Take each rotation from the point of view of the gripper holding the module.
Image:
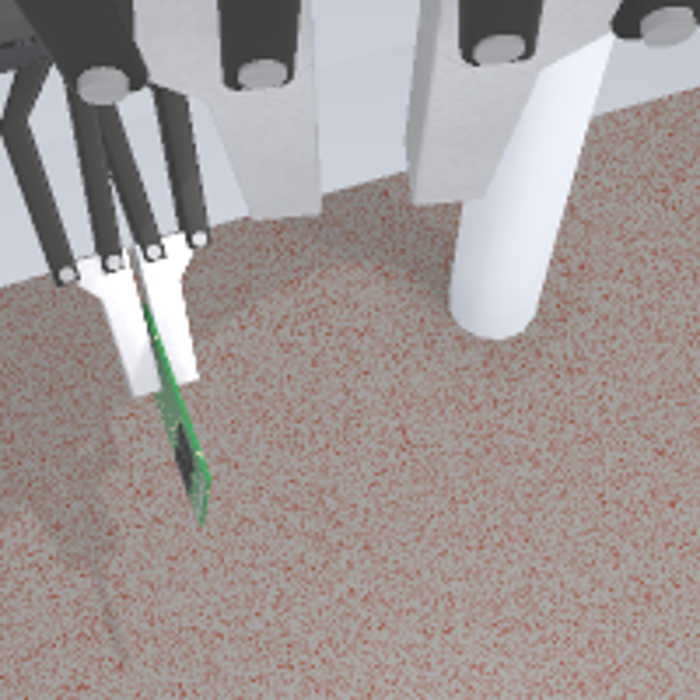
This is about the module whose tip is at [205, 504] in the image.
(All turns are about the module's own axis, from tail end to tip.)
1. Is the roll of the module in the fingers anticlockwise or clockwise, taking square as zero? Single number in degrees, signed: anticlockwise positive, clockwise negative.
5

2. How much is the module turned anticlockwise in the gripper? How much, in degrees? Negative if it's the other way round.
5
